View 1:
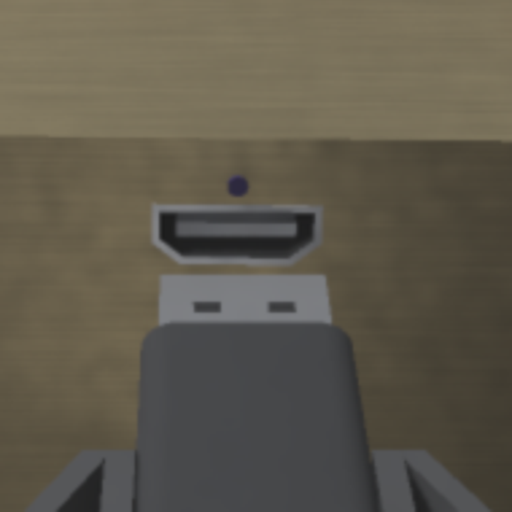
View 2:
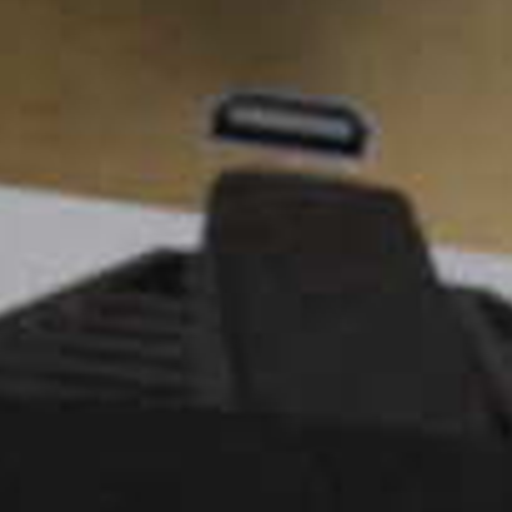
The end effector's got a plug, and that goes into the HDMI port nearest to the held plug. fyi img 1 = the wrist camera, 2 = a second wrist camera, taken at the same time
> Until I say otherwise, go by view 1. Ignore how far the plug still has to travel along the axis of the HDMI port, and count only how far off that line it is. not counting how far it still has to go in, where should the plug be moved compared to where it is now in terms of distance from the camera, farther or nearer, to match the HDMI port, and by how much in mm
farther, 2.1 mm
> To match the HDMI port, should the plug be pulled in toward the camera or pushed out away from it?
Pushed out
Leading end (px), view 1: (242, 296)
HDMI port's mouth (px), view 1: (236, 234)
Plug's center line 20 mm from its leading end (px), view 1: (252, 480)
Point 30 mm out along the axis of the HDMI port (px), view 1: (250, 489)
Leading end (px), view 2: (295, 190)
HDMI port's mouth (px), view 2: (290, 124)
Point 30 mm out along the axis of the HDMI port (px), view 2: (321, 256)
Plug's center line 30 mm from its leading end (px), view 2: (330, 349)
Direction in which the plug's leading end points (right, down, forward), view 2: [0.00, -0.42, 0.91]
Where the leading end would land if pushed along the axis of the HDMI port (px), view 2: (285, 145)
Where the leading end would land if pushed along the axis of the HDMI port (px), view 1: (237, 215)
